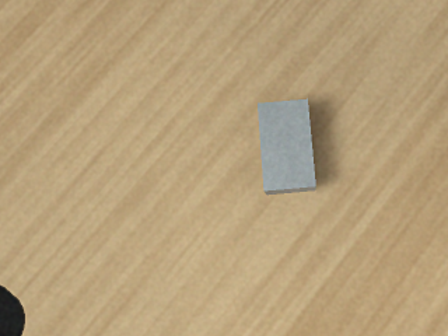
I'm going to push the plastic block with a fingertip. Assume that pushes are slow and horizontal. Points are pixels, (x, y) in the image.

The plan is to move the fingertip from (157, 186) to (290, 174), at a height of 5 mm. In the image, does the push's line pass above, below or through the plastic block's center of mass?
Below it

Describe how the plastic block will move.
It slides, and turns counterclockwise by about 40° (seen from above).
